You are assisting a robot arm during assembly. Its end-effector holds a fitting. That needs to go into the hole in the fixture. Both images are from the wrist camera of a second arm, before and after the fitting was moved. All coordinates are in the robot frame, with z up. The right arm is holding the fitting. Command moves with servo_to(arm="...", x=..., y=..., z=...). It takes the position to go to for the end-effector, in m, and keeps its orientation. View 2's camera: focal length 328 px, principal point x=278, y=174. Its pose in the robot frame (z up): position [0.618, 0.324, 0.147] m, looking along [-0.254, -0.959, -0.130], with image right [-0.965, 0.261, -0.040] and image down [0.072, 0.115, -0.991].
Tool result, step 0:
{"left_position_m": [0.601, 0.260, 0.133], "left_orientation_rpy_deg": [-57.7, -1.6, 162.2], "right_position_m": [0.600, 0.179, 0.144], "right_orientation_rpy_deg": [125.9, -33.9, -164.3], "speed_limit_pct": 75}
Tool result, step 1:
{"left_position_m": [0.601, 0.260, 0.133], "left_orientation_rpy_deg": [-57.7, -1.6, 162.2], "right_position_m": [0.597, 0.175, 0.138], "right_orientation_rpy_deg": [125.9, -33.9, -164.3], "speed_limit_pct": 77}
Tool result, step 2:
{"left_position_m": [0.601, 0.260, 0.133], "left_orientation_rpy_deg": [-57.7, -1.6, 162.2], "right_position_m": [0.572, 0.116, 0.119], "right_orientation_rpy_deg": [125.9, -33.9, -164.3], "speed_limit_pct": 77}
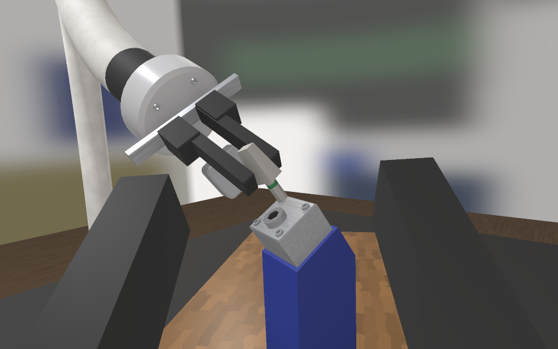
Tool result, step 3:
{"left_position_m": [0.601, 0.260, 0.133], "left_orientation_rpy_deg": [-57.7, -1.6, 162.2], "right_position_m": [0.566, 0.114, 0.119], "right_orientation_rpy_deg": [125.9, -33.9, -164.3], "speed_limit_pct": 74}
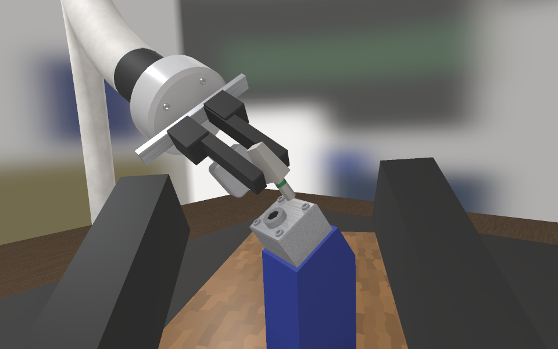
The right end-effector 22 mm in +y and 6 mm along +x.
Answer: servo_to(arm="right", x=0.572, y=0.136, z=0.119)
